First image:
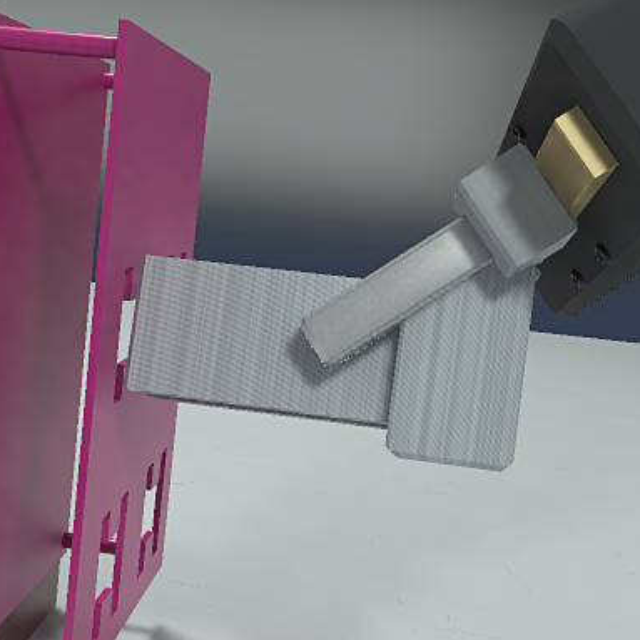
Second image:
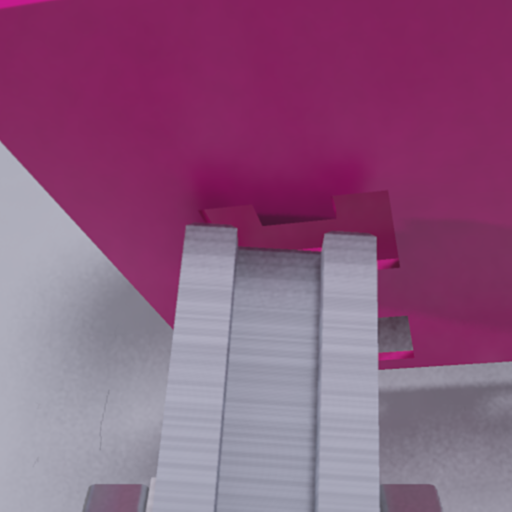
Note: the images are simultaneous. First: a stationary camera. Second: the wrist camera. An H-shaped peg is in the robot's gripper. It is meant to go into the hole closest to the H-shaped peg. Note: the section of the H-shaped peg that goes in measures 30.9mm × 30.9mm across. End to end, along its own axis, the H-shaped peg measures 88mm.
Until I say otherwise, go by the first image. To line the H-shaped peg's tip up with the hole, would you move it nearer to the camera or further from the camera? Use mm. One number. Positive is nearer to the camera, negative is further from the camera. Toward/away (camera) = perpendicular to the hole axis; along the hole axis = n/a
-5
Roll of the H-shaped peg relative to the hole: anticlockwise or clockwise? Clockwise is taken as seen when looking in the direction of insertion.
Clockwise
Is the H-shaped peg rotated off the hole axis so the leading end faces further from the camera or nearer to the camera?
Further
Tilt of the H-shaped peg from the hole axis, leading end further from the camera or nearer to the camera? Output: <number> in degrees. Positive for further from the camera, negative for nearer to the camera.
4
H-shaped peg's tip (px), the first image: (146, 329)
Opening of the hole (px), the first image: (132, 330)
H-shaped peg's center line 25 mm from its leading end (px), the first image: (249, 342)
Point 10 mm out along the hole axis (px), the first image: (173, 335)
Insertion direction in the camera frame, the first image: [-0.99, -0.12, 0.12]
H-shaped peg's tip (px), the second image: (278, 262)
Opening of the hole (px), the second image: (306, 241)
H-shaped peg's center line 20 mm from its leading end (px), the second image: (272, 372)
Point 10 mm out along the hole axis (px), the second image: (308, 292)
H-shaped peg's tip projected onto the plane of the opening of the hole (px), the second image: (278, 240)
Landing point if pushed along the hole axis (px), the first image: (129, 327)
